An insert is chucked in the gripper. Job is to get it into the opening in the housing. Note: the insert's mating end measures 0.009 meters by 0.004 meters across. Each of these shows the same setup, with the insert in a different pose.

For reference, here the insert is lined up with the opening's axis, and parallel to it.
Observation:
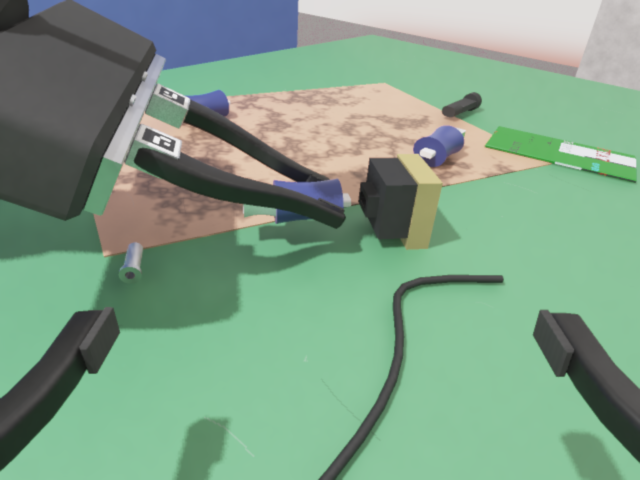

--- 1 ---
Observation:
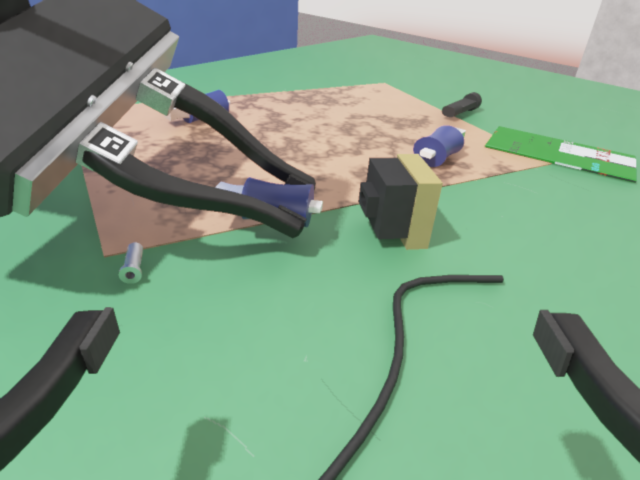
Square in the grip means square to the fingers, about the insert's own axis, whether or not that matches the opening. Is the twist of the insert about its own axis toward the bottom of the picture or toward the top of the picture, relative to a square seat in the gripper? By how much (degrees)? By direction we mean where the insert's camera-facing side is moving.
17.2° up
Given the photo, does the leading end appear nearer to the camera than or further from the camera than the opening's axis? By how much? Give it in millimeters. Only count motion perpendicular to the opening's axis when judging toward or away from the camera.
3.9 mm nearer
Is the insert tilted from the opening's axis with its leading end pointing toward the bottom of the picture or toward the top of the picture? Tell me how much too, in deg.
8.5° down
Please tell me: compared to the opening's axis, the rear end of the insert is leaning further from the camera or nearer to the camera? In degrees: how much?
16.3° further
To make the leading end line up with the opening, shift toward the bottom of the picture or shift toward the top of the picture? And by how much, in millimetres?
3.4 mm up

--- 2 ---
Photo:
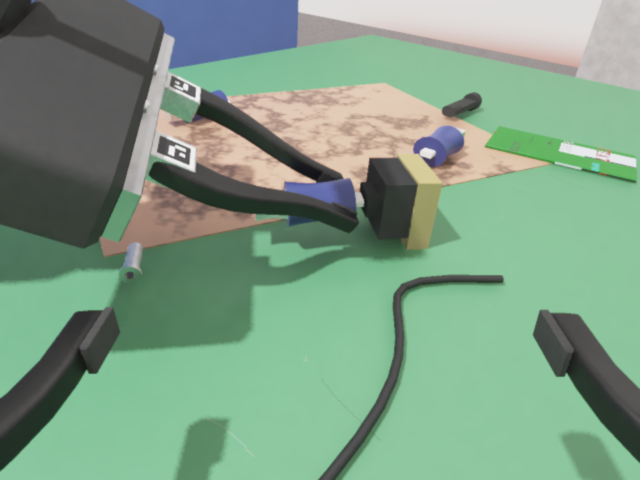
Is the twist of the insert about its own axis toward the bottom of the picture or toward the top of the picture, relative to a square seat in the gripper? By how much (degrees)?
0.0°
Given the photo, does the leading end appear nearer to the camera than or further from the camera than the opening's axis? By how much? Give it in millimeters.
5.0 mm nearer
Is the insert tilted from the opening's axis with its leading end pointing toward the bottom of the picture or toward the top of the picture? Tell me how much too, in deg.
1.8° up
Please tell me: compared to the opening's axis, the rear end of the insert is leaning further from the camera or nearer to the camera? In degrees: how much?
1.0° further
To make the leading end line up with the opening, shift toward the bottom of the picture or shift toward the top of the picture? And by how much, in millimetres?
0.1 mm down
